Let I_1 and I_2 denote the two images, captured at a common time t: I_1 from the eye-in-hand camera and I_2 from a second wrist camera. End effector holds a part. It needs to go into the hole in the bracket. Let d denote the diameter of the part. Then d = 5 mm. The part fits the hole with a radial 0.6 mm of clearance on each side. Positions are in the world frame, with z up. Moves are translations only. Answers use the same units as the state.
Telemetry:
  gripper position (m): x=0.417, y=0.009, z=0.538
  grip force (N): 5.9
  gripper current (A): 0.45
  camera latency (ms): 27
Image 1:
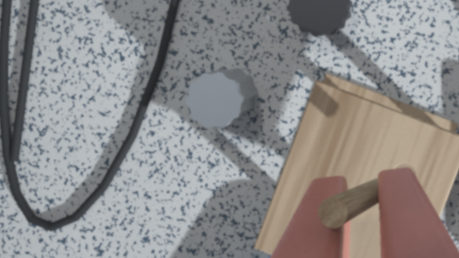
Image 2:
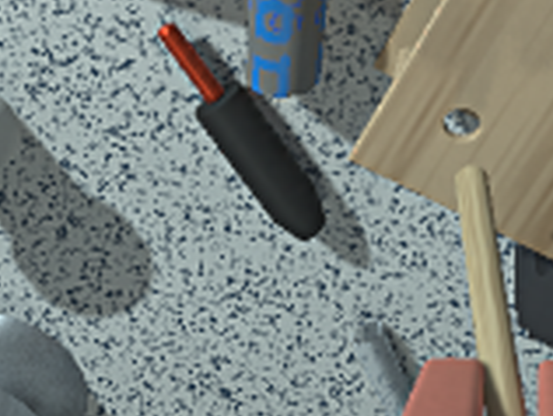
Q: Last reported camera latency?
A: 27 ms

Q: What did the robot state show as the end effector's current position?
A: x=0.417, y=0.009, z=0.538

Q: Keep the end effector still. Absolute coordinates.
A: x=0.417, y=0.009, z=0.538
